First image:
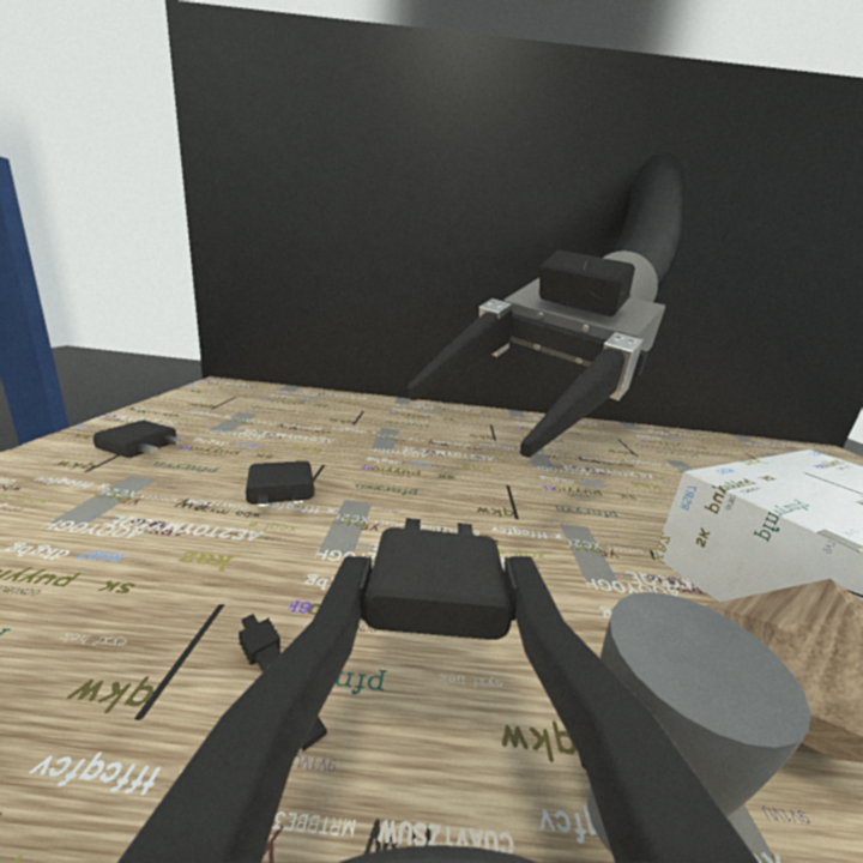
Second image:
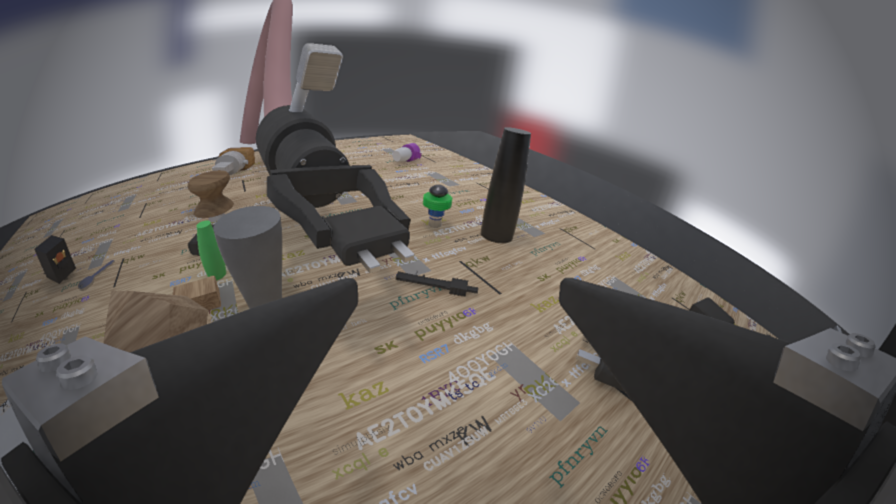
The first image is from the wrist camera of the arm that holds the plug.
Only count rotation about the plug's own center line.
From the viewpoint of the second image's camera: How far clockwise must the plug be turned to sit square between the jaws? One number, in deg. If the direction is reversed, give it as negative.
6

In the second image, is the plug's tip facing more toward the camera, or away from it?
toward

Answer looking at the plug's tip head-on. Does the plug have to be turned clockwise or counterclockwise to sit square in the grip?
clockwise

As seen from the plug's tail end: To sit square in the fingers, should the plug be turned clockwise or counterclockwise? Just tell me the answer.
counterclockwise

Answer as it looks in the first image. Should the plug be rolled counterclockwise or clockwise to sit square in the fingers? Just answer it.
counterclockwise
